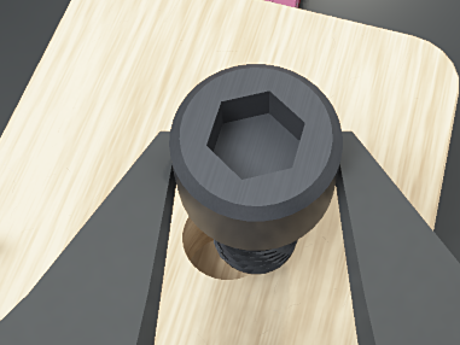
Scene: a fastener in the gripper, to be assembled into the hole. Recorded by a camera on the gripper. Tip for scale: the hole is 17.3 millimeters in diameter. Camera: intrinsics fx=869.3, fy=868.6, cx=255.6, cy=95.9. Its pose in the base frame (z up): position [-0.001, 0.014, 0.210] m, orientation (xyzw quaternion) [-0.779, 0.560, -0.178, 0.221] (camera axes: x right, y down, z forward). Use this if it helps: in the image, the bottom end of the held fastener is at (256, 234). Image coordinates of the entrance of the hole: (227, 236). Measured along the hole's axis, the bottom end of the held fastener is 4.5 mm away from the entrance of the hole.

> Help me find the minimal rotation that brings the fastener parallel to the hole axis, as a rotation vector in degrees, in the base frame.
[0, 5, 0]
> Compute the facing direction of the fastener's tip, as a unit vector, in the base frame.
[0.10, 0.00, -1.00]
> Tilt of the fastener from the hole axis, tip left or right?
Right
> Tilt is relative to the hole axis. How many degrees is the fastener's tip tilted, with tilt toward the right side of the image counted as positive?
2°
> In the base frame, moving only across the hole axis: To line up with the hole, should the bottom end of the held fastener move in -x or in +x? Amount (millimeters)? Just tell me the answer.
0.2 mm -x
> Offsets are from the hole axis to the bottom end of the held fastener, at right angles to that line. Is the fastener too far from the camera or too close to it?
Too close to the camera, by 1.3 mm.
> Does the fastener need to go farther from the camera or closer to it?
Farther from the camera, by 1.3 mm.
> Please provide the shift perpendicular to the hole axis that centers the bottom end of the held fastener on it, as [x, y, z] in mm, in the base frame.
[-0.2, 5.5, 0.0]
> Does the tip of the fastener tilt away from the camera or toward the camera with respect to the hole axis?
Away
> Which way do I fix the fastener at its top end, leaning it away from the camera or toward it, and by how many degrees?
Away from the camera, 5°
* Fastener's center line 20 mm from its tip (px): (256, 195)
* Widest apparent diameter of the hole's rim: 91 px
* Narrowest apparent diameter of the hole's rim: 83 px
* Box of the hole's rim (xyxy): [182, 196, 272, 279]
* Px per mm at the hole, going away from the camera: 4.9
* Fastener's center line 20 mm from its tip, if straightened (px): (259, 185)
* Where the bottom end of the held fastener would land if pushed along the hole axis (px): (255, 244)
